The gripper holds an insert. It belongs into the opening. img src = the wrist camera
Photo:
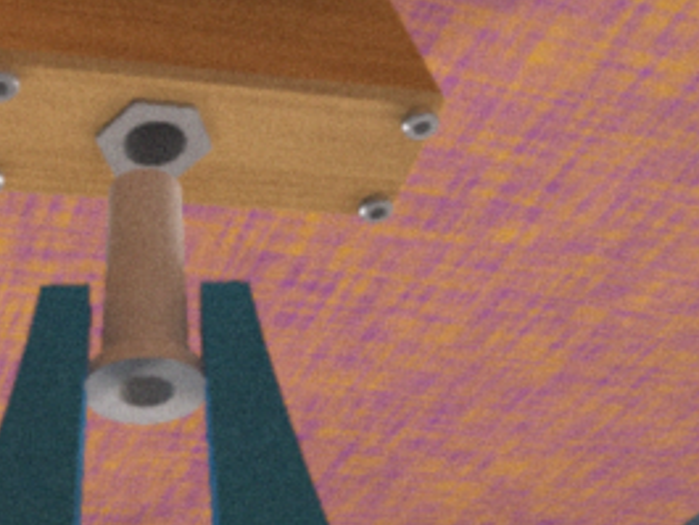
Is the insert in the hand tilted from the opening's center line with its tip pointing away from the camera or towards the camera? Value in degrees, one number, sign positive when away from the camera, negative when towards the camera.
0
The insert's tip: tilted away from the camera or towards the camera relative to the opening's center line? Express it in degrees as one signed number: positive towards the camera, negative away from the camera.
0
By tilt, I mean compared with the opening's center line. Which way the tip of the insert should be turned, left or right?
It should be turned to the left.
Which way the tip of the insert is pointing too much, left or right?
It points too much to the right.
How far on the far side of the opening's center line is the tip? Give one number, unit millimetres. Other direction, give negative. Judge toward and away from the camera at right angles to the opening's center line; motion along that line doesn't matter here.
-8
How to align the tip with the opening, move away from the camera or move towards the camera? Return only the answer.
Away
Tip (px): (144, 193)
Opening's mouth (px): (154, 144)
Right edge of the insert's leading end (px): (181, 191)
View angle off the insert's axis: 51°
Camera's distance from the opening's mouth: 14.6 cm
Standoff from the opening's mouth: 17 mm
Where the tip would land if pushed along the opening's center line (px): (138, 113)
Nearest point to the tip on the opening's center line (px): (163, 224)
